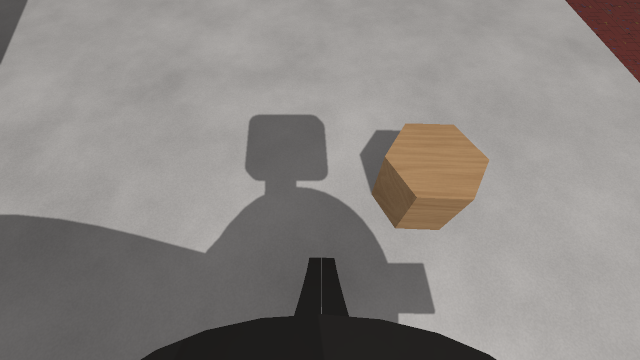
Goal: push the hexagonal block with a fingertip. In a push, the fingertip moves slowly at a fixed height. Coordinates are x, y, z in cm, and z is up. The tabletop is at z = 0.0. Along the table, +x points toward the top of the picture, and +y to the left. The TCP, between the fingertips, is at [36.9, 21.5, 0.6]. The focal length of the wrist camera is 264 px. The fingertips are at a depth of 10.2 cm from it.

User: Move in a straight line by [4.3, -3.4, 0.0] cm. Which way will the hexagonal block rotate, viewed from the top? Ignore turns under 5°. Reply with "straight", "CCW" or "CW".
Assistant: CW
